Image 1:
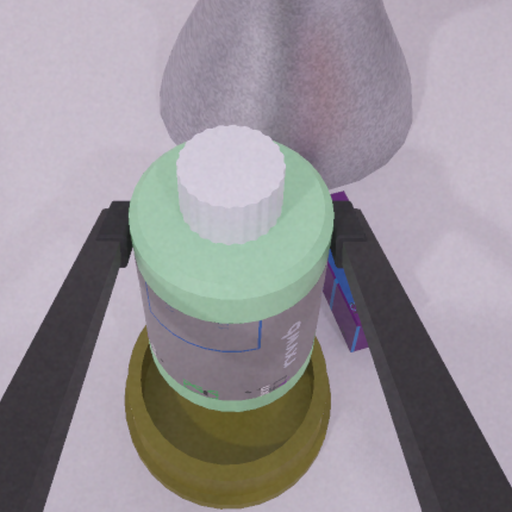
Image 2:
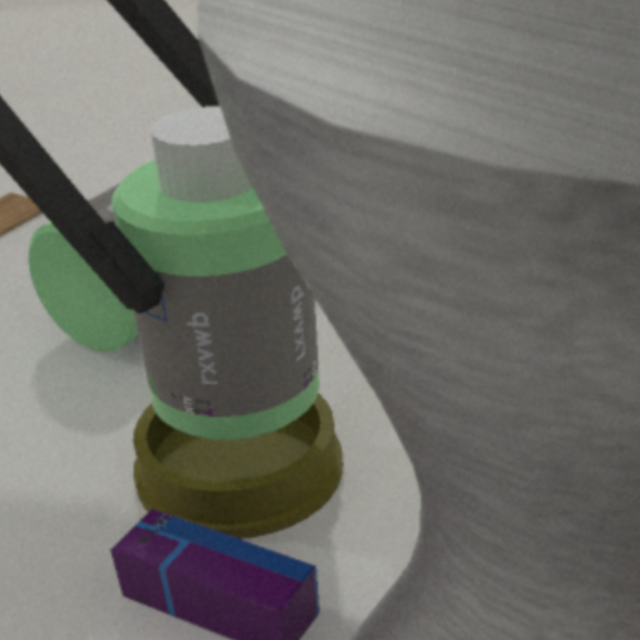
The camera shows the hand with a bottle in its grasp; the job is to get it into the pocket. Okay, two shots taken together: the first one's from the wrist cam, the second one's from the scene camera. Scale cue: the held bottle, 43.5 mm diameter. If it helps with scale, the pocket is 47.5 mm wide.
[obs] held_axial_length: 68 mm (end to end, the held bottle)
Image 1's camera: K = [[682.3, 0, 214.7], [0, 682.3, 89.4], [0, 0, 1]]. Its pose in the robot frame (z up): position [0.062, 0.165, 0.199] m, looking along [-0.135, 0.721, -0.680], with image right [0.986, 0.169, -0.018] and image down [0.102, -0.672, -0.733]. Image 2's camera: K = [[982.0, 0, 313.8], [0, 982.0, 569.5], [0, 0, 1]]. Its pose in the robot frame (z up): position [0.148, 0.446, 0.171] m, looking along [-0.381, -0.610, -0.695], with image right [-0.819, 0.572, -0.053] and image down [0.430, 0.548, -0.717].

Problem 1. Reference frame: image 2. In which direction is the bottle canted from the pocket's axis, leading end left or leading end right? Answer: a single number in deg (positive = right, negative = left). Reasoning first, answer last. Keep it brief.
Leading end at (236, 394)
50 mm back along its center line: (212, 206)
If it were straight, that would be at (212, 206)
The difference has a component of 0.0 px right
At about 4.47 px/mm, that's 0.0 / 4.47 = 0.0 mm
Its upper end leans asin(0.0 / 50) = 0° that way
So: 0

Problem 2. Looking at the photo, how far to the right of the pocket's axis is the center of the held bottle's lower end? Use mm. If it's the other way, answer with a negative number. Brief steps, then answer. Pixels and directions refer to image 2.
Leading end at (236, 394), pocket at (233, 426)
Gap along the axis ≈ 13.2 mm
Pushed straight in, it lands at (241, 435)
Its miss has a component of 7.0 px right
Scale that way ≈ 3.7 px/mm
Offset = 7.0 / 3.7 = 1.9 mm
So: 1.9

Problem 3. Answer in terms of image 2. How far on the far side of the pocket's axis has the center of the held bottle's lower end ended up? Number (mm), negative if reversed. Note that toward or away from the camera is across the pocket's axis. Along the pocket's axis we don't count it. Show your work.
Image 2: leading end at (236, 394), pocket at (233, 426)
Image 1: leading end at (231, 331), pocket at (227, 371)
Let g be the gap along the axis, d the offset away from image 2's camera, and s the offset to the right in image 2
s ≈ 1.9 mm
In image 2 it looks 8.1 mm out along the axis: 0.82 g + 0.58 d = 8.1
In image 1 it looks 9.9 mm out along the axis: 0.42 g - 0.73 d + 0.55 s = 9.9
Solving: g = 13.1 mm, d = -4.6 mm
So: -4.6
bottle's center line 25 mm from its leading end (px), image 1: (231, 280)
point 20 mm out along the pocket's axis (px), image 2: (224, 363)
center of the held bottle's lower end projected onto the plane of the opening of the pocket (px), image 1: (231, 354)

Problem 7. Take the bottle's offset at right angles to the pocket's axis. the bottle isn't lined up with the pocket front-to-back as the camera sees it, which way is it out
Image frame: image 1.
back, away from the camera
